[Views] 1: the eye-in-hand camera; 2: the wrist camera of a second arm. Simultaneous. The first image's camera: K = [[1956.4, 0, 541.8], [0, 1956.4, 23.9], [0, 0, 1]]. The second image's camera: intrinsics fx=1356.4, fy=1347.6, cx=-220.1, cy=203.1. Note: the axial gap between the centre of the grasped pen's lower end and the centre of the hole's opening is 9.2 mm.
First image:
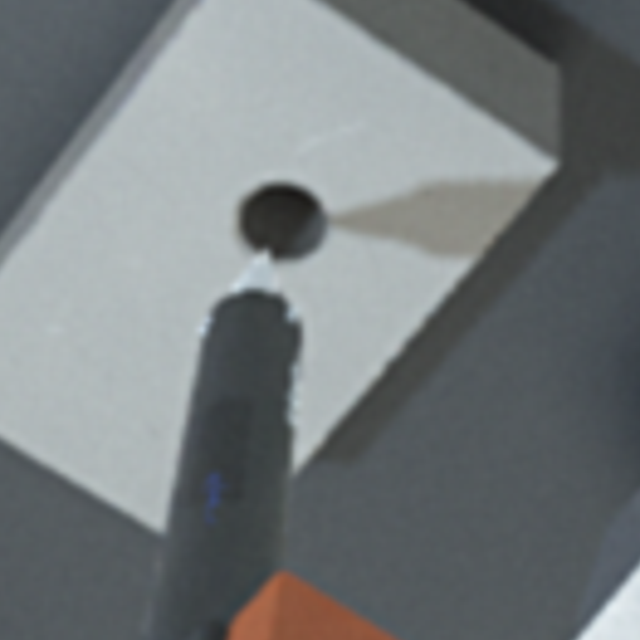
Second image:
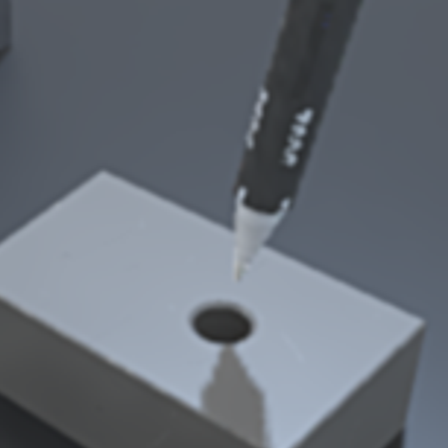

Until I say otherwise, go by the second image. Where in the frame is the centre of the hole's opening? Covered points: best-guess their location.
x=222, y=322
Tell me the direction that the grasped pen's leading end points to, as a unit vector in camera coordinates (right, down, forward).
[0.02, 0.72, 0.70]
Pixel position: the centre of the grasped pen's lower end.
x=236, y=279
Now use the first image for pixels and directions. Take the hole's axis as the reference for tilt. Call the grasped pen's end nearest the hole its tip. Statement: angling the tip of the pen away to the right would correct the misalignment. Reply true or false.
true
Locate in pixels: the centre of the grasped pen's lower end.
x=264, y=255
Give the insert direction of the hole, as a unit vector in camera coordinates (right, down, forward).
[0.01, -0.39, 0.92]
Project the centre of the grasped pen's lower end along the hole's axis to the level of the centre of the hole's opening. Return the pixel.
x=276, y=212
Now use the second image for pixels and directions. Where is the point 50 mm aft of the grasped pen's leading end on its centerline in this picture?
x=314, y=35
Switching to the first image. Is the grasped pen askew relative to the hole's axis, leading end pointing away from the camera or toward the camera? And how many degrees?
away, 9°
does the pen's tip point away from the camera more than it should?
yes
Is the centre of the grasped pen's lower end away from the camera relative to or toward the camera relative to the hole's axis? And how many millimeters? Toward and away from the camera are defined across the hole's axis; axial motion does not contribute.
toward, 1.5 mm
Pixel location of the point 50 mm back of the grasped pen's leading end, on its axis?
x=230, y=496
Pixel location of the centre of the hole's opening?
x=282, y=226
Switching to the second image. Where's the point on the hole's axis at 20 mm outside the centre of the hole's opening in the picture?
x=230, y=230
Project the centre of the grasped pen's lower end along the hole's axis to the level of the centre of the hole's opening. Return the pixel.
x=232, y=320
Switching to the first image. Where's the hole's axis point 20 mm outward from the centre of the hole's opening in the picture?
x=255, y=325
